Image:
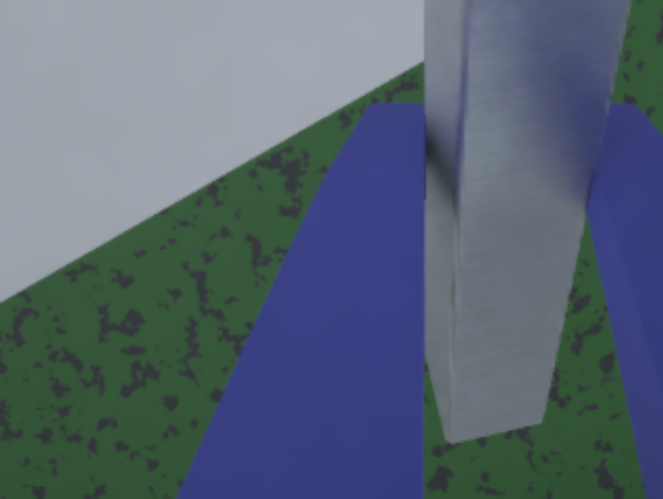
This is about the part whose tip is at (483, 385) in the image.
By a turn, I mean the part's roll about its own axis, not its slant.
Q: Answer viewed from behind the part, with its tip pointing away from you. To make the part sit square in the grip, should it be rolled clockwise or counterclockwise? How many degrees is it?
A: clockwise, 13°
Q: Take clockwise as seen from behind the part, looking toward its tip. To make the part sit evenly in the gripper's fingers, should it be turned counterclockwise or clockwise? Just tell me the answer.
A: clockwise
